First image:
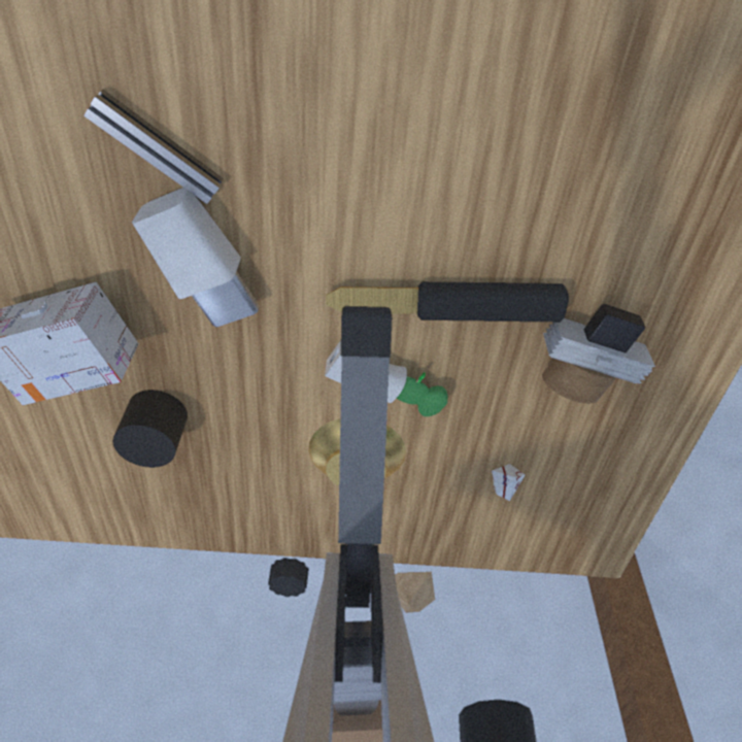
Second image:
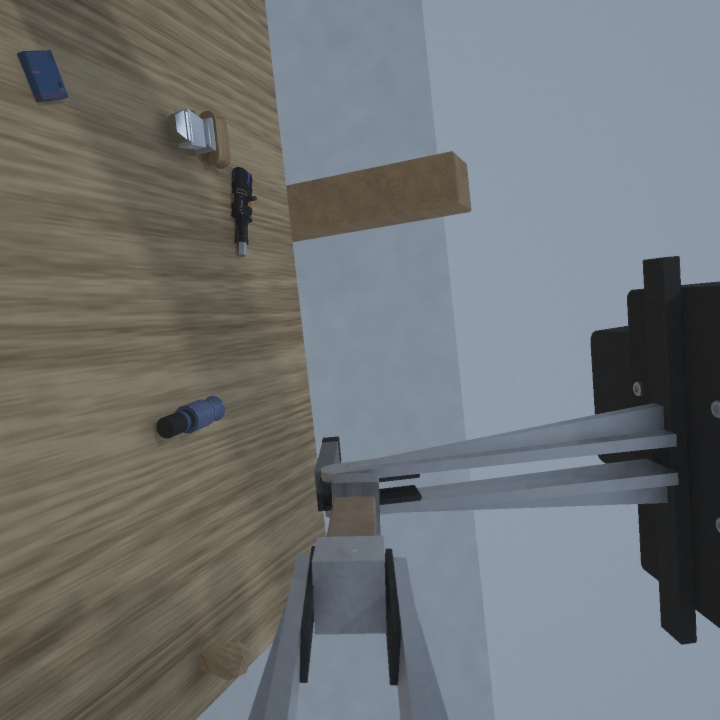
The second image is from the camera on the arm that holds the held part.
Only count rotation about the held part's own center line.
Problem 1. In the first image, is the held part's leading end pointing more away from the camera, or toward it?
toward

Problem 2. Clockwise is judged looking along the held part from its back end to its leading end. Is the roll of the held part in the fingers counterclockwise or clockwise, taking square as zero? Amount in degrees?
4° counterclockwise

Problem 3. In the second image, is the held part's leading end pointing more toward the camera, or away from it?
away

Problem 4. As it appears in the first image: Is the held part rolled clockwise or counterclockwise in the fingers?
clockwise
